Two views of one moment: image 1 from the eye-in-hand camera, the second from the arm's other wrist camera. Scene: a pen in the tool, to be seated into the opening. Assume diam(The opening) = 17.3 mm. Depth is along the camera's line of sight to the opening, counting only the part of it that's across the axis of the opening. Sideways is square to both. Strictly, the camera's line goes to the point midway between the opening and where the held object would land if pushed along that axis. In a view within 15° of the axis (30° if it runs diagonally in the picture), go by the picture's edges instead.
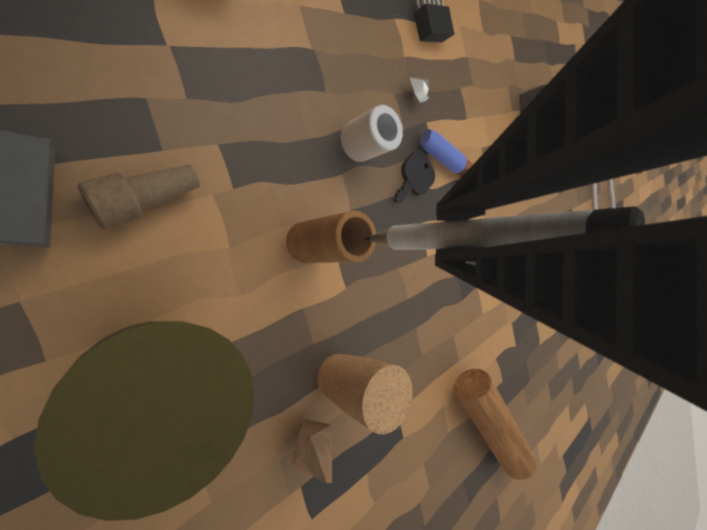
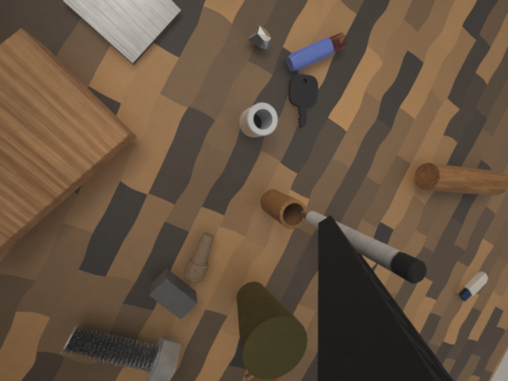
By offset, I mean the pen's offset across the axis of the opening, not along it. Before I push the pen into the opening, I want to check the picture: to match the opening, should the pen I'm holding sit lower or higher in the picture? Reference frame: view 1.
higher

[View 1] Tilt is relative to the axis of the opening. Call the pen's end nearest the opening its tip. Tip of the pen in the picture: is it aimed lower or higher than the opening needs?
higher

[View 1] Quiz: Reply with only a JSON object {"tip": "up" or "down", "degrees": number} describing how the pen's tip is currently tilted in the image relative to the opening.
{"tip": "up", "degrees": 2}

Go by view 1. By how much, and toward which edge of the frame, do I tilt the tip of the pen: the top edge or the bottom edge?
2° toward the bottom edge

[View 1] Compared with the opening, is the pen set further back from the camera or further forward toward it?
Further back

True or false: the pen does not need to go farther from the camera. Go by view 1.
True
